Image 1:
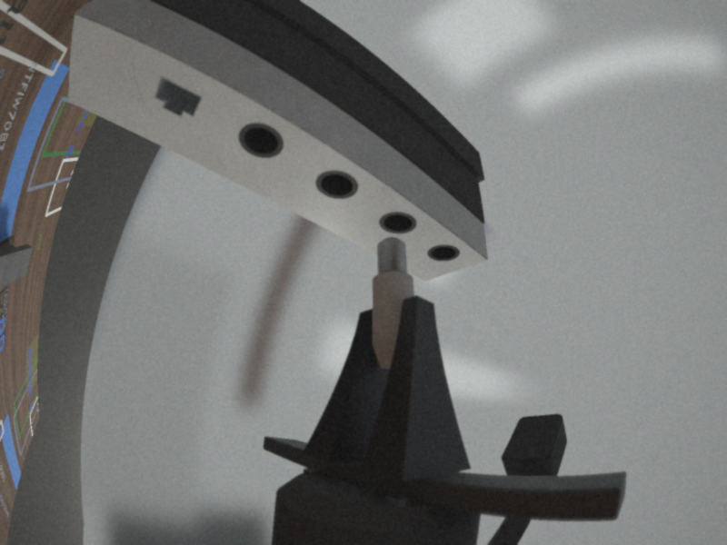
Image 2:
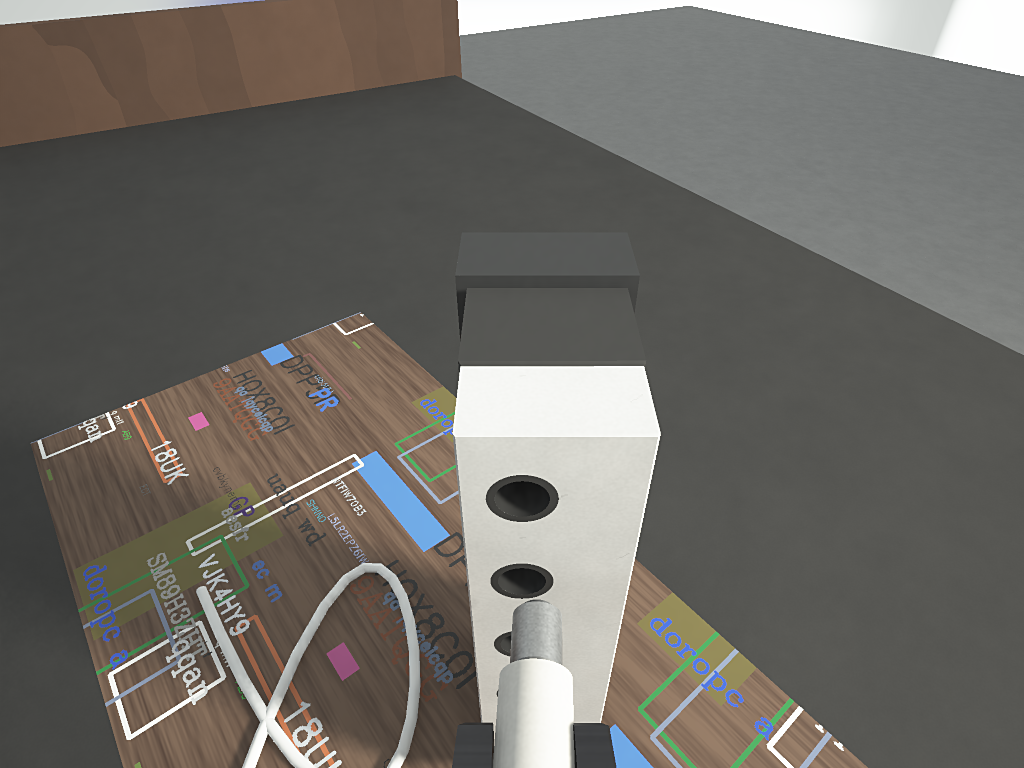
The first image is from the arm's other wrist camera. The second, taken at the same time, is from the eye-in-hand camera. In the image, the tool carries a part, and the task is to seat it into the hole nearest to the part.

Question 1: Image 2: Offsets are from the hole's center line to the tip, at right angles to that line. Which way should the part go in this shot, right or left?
It should go left.
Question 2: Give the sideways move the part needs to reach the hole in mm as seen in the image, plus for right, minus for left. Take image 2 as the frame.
-3.1 mm
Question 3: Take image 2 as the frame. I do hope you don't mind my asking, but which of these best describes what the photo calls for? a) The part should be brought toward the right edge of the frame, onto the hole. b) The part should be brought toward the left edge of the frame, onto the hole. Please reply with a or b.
b
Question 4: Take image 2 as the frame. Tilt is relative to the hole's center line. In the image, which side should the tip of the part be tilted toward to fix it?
Left
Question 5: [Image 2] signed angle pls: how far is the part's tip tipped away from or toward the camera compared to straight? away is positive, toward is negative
+4°
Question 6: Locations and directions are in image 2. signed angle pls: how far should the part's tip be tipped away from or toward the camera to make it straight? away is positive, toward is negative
-4°
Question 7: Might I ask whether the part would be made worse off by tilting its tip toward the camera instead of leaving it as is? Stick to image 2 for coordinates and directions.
No
